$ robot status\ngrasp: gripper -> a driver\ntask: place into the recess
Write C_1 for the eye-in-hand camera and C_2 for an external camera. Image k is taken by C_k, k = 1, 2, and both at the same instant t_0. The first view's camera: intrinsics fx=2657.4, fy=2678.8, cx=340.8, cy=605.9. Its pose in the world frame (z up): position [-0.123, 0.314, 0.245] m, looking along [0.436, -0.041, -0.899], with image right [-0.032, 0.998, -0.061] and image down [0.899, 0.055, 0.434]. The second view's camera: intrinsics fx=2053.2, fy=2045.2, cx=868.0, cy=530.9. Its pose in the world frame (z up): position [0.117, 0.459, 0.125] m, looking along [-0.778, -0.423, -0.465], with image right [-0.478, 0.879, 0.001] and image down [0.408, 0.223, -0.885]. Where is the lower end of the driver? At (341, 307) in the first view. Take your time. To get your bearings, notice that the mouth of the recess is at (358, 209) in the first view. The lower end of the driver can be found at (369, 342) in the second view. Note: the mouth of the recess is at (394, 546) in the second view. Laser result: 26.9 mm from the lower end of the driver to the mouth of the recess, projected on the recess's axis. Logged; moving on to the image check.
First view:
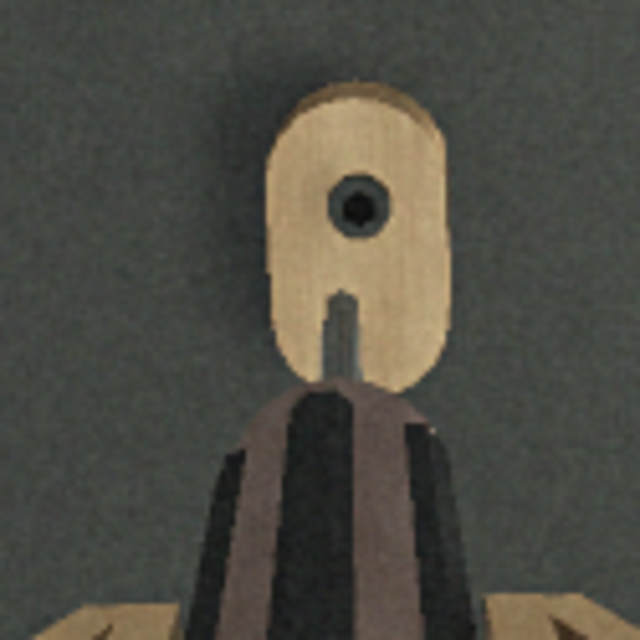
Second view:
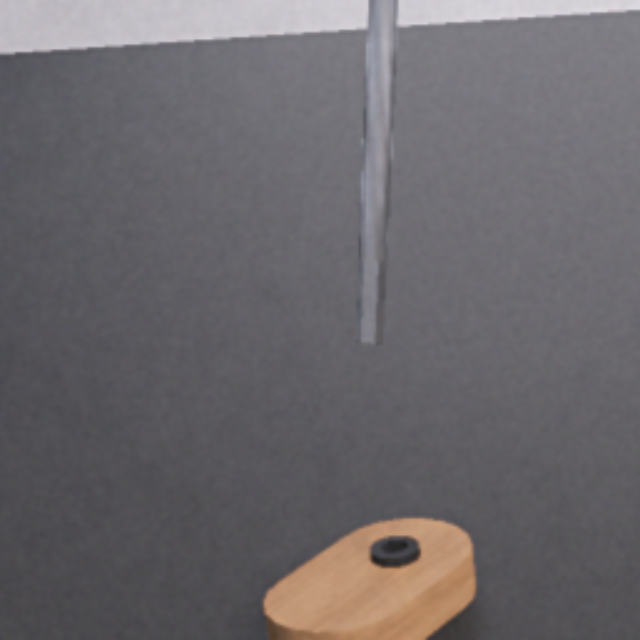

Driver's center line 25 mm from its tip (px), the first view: (340, 366)
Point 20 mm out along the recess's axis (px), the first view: (346, 279)
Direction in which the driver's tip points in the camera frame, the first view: [0.00, -0.28, 0.96]
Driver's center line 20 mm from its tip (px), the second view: (376, 170)
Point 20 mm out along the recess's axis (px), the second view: (376, 396)
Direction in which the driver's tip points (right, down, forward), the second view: [-0.13, 0.93, 0.35]
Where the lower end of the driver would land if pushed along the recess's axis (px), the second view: (394, 547)
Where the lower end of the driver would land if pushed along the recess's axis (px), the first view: (359, 210)
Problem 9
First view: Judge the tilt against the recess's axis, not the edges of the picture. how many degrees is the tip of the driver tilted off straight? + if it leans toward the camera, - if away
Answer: -10°
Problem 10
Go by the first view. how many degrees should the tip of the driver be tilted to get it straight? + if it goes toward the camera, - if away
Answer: +10°
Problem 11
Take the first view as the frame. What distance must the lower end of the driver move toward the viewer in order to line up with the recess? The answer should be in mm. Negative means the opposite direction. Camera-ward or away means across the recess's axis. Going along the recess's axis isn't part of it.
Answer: 0
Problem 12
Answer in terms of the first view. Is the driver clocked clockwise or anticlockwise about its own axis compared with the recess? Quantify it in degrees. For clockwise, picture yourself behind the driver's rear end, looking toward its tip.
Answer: Unclear from this view: probably between 8° clockwise and 23° anticlockwise. I'd look again from closer, or from another side.
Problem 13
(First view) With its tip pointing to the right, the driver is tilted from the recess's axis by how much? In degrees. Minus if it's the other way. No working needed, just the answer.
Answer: -2
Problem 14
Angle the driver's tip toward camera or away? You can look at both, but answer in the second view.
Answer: away
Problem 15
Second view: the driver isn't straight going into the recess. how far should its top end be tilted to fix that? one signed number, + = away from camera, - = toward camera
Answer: -5°
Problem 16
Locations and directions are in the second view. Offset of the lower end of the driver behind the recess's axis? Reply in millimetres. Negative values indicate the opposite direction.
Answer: 0
